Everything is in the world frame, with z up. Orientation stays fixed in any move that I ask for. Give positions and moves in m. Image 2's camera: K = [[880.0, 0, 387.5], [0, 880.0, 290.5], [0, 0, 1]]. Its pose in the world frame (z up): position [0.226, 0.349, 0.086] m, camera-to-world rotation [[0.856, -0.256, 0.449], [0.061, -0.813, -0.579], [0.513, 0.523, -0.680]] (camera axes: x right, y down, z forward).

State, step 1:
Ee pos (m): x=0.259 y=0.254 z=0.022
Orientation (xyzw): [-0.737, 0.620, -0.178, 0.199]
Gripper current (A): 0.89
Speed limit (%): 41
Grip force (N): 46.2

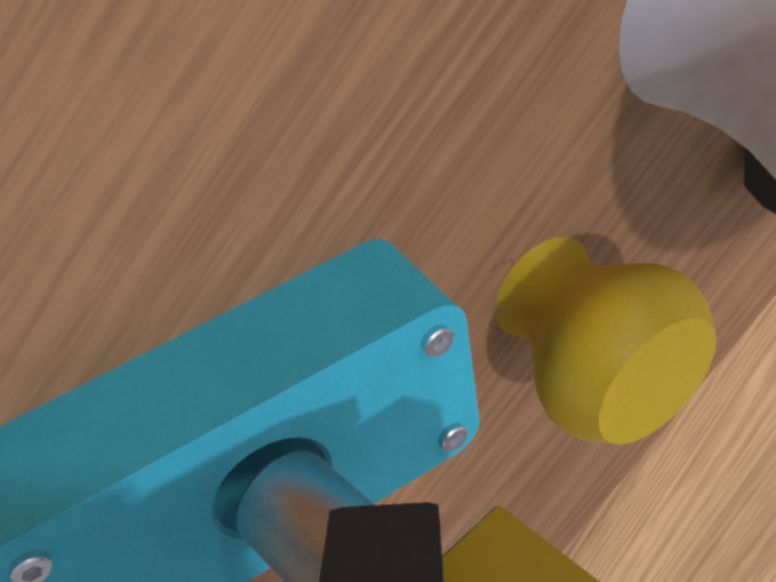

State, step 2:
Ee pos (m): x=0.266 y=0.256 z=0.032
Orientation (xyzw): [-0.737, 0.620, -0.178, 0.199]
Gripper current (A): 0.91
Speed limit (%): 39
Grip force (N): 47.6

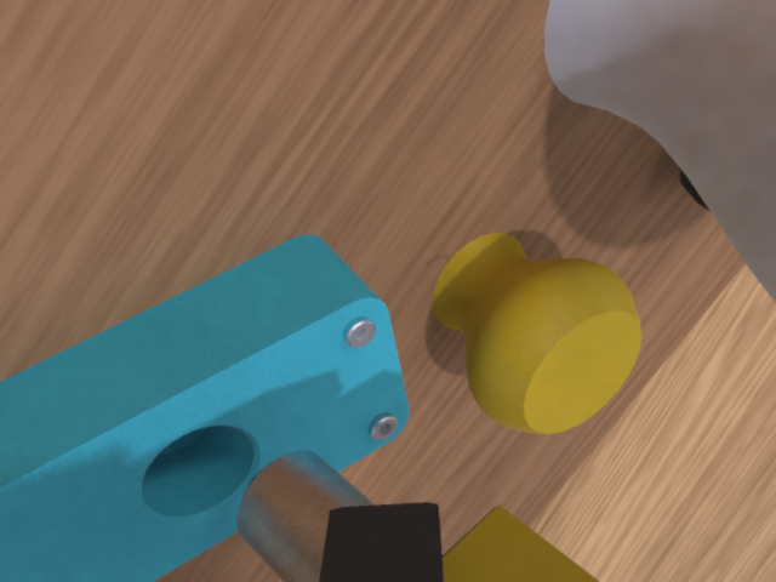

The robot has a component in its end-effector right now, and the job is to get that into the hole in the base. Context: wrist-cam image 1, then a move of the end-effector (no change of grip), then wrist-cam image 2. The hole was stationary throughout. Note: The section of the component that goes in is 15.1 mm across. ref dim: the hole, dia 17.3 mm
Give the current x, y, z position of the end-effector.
x=0.266 y=0.256 z=0.032
